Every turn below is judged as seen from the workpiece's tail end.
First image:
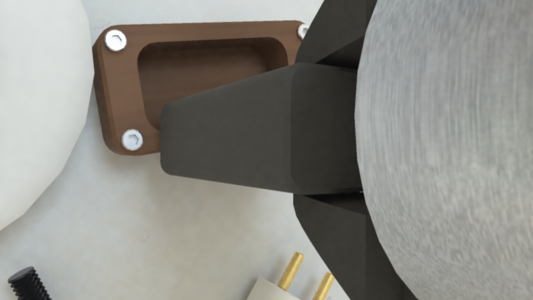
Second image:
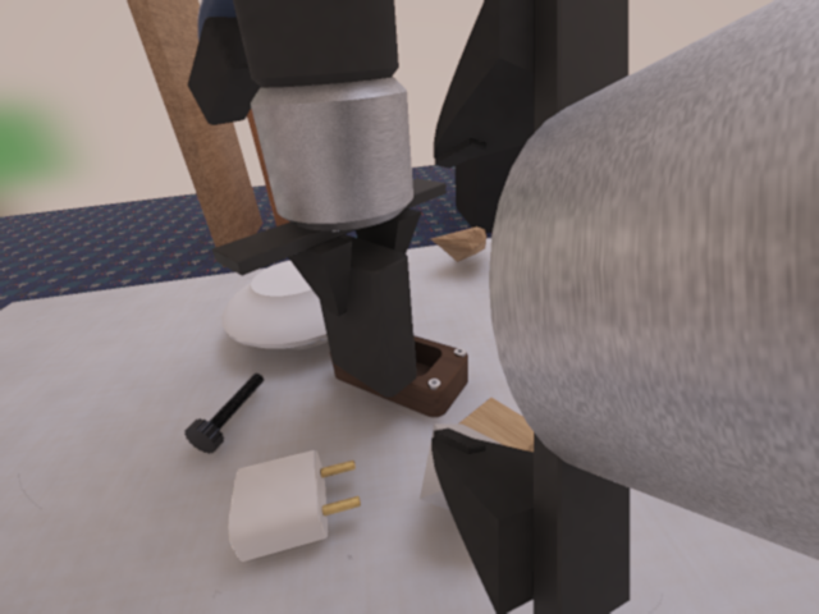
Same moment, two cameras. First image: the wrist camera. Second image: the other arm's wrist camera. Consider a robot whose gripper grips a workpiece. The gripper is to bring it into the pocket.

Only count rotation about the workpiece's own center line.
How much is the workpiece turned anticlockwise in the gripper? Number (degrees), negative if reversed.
0

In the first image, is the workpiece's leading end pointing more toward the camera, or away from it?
away
